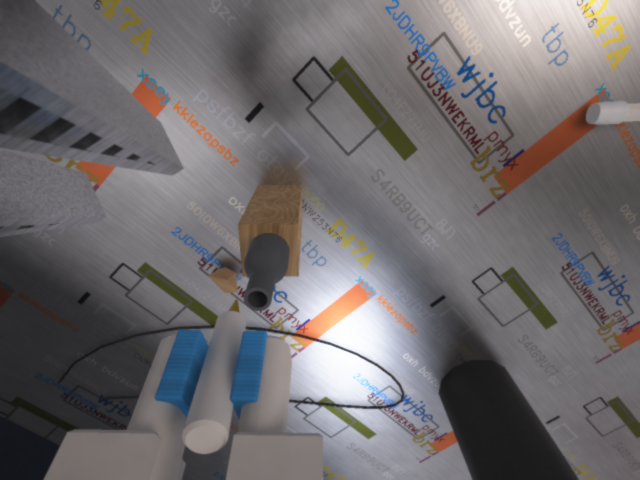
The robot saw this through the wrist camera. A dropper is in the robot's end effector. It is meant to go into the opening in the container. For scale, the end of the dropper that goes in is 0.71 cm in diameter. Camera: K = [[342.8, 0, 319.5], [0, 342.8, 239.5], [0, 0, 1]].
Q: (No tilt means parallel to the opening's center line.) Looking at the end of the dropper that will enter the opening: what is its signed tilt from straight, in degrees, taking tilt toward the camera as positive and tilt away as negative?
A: -6°
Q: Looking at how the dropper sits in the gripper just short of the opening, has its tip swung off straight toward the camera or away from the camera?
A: Its tip has swung 6° away from the camera.
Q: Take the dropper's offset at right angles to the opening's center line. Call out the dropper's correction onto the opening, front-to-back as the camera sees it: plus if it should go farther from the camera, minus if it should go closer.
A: +1.9 mm
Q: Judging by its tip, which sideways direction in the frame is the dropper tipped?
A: Left
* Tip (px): [236, 301]
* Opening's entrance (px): [257, 299]
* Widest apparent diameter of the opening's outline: 20 px
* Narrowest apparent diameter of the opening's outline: 17 px
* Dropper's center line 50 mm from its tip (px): [216, 387]
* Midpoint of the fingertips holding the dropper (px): [229, 350]
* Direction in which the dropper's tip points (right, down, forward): [-0.11, -0.34, 0.93]
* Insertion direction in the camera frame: [-0.02, -0.42, 0.91]
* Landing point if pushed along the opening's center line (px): [239, 291]
